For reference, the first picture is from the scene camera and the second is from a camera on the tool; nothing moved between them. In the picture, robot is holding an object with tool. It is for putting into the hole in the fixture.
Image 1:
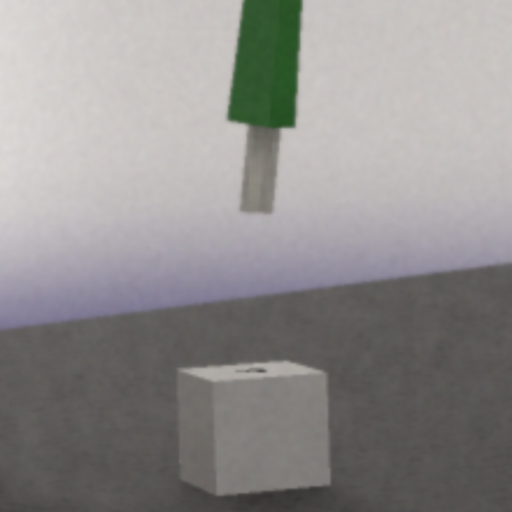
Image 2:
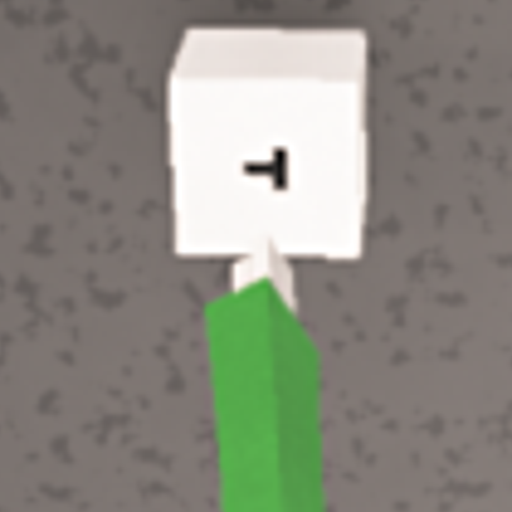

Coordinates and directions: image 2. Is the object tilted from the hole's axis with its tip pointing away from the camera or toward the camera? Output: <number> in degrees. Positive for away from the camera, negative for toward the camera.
-3

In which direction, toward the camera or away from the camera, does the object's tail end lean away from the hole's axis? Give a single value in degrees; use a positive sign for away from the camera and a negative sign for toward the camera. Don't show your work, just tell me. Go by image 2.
3

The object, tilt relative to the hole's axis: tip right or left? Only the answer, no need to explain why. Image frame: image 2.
left

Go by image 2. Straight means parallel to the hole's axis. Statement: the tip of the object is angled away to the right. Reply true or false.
false

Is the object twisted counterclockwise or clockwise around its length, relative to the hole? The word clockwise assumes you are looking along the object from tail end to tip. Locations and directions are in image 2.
counterclockwise

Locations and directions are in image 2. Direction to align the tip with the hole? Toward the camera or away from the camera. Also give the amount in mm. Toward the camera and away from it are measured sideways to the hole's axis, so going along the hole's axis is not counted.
away, 0.3 mm

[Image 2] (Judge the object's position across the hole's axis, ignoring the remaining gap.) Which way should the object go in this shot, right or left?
It should go left.

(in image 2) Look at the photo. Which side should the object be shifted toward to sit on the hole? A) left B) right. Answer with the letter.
A
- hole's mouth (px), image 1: (250, 371)
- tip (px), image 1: (252, 211)
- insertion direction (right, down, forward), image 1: [0.03, 1.00, 0.08]
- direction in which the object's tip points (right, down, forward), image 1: [-0.10, 0.99, 0.12]
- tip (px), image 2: (257, 259)
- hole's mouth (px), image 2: (265, 169)
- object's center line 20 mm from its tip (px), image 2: (266, 395)
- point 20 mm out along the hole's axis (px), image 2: (243, 262)
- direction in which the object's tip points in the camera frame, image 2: [-0.13, -0.54, 0.83]
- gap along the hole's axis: 19.7 mm
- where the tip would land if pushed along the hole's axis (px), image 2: (278, 168)
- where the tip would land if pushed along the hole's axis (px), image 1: (258, 370)

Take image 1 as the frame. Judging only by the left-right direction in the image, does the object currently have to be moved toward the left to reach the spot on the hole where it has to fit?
Yes

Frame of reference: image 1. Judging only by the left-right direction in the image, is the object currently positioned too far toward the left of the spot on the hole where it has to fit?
No
